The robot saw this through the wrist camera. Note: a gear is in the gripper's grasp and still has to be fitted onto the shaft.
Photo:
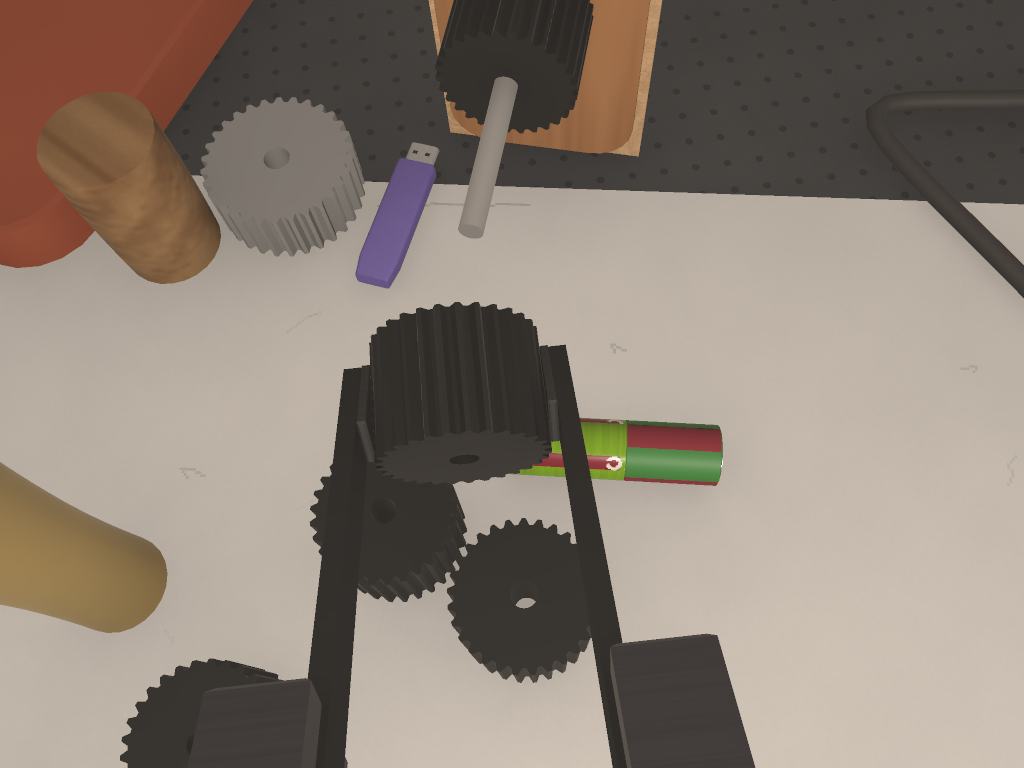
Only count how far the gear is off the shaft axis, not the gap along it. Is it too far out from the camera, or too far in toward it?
Too far in toward the camera, 3.2 mm.

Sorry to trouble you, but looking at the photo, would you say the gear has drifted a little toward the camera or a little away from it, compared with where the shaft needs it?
toward

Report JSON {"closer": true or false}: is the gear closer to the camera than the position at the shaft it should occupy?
{"closer": true}

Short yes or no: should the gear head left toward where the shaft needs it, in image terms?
Yes

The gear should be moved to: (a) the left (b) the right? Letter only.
a

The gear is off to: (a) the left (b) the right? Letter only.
b

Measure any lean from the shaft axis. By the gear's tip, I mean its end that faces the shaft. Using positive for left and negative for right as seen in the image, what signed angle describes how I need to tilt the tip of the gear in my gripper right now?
-16.4°

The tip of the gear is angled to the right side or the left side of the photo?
It is angled to the left side.

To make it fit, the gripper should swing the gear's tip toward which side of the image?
Right
